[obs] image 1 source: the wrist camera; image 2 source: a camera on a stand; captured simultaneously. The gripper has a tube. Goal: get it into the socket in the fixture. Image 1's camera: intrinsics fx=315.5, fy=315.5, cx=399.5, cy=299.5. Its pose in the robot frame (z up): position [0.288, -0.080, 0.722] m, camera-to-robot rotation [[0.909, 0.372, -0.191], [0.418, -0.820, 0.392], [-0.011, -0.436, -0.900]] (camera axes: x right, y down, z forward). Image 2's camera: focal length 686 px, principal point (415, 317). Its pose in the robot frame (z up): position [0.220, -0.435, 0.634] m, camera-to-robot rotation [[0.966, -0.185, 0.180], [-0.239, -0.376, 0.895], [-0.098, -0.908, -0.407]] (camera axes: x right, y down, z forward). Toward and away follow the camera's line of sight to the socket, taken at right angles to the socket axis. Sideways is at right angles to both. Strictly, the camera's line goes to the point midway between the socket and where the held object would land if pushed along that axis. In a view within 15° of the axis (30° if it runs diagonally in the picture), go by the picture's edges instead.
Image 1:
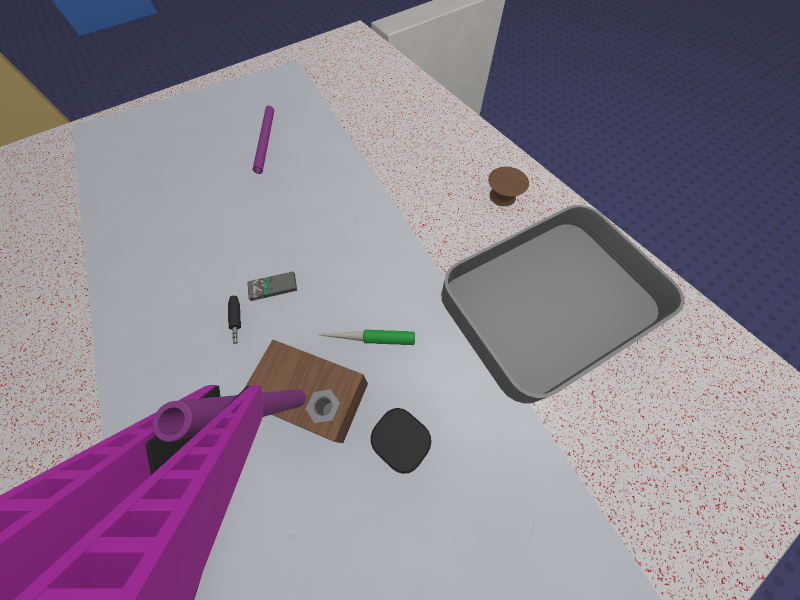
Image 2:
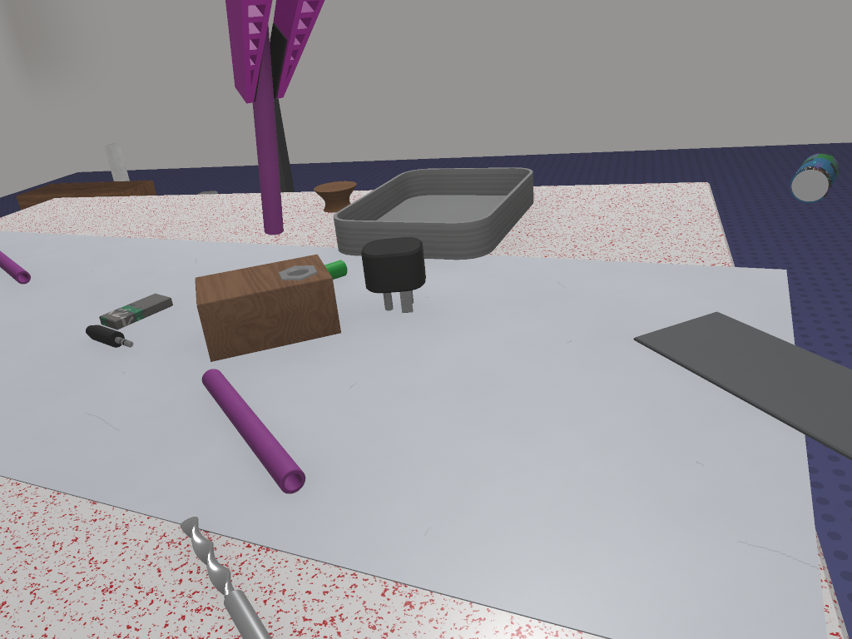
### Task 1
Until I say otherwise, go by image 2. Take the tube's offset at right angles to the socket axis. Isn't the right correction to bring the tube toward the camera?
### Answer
No
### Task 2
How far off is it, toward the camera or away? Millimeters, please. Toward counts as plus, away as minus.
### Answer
+3.1 mm
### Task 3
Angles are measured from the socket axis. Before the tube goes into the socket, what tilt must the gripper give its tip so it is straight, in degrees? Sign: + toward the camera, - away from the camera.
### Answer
+10°
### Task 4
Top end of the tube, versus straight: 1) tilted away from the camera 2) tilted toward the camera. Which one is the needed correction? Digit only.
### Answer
1
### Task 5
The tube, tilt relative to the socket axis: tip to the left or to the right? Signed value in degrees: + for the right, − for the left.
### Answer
-6
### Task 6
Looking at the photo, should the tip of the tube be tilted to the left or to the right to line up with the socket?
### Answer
To the right.
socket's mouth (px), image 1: (322, 405)
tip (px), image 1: (297, 398)
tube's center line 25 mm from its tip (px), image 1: (281, 401)
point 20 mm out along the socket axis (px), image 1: (314, 401)
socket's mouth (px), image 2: (297, 271)
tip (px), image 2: (273, 230)
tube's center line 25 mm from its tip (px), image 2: (270, 185)
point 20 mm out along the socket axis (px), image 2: (291, 236)
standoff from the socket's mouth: 25.5 mm
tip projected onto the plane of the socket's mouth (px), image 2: (282, 276)
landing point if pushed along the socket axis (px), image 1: (309, 404)
